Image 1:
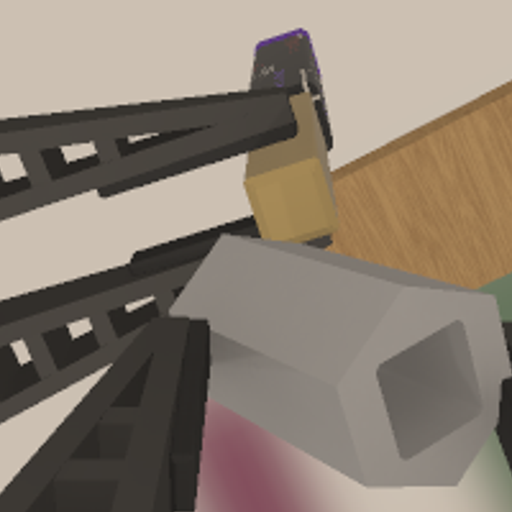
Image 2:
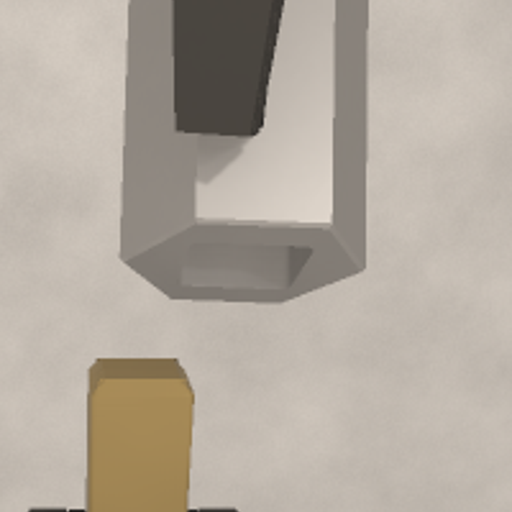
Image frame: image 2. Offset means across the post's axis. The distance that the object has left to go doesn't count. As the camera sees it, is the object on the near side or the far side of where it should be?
the near side
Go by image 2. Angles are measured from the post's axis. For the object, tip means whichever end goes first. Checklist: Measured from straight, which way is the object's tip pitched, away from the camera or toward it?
The tip is pitched 32° toward the camera.
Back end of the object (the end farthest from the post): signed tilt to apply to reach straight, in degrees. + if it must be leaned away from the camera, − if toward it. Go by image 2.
-32°
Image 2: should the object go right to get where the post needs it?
no
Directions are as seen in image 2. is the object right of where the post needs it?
yes
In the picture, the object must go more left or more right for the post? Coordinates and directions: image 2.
More left
